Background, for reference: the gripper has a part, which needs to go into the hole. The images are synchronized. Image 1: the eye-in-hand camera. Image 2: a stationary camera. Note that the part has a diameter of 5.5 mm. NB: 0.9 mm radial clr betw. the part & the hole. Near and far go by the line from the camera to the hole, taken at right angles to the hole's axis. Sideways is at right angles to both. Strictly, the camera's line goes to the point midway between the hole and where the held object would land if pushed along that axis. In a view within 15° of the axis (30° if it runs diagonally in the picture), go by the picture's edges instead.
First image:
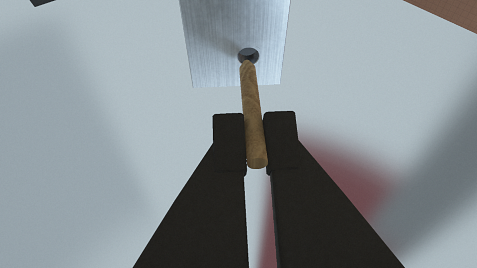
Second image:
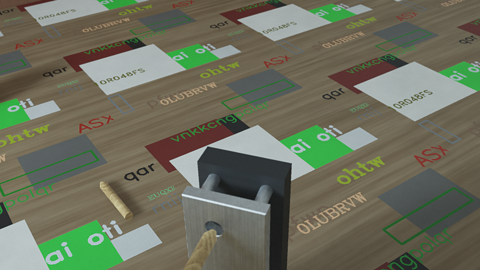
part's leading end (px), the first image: (246, 62)
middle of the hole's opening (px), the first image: (248, 56)
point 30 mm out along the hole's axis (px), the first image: (255, 124)
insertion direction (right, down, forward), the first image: [-0.05, -0.77, 0.63]
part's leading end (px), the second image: (213, 231)
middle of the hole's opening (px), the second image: (213, 228)
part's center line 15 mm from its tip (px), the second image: (197, 260)
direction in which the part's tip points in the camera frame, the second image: [0.34, -0.54, 0.77]
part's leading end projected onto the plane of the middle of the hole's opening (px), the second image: (215, 227)
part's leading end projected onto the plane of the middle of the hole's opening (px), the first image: (246, 58)
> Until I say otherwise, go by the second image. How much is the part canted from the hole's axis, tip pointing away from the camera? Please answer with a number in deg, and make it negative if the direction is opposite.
1
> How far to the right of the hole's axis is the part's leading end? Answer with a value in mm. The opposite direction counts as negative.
0.3
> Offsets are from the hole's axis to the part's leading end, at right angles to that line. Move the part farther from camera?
Yes
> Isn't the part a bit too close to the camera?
Yes
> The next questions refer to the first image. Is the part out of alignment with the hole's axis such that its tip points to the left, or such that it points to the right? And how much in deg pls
0°
